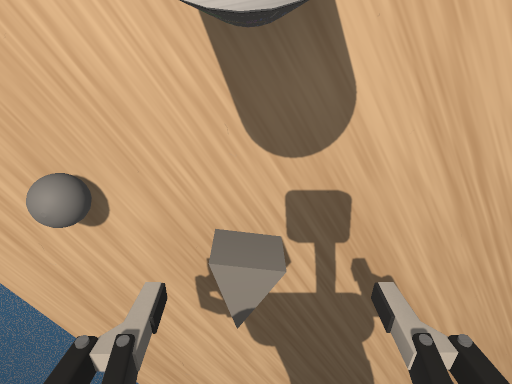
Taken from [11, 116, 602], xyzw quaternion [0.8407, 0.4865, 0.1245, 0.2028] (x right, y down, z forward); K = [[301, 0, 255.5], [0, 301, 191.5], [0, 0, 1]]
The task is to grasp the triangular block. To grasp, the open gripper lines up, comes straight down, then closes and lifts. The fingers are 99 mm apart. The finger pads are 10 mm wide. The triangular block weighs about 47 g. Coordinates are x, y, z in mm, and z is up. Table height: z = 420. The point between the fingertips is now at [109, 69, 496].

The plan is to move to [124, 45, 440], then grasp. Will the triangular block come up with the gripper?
Yes

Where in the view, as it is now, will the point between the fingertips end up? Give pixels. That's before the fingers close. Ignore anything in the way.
[245, 255]
